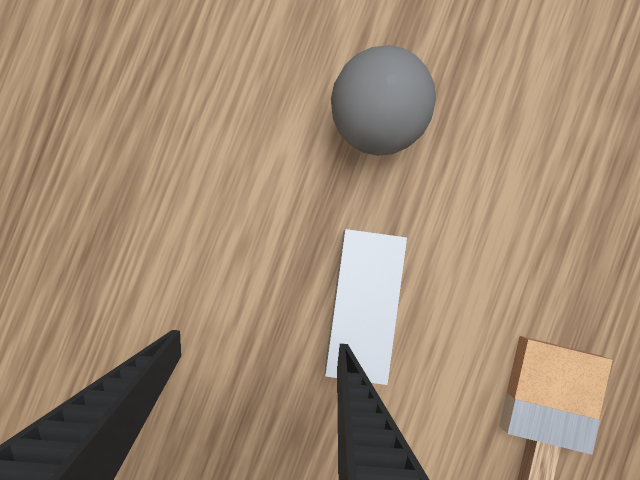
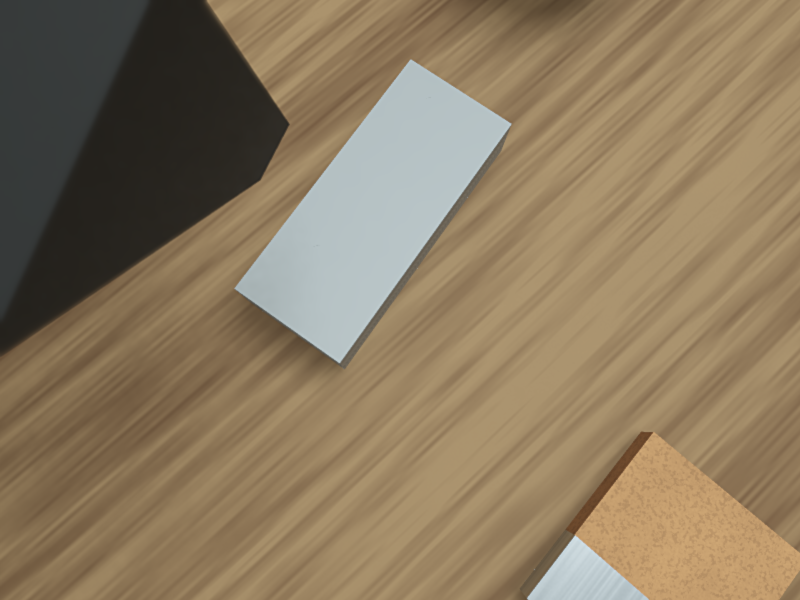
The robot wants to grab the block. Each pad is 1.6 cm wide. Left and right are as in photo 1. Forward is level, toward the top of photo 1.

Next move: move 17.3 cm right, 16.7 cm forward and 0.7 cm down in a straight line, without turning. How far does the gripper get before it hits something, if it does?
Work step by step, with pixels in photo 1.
Path of the gripper's tip: (259, 349) to (562, 56)
Height above the table: 8.4 cm to 7.7 cm
Nothing is in the way.
Answer: All the way
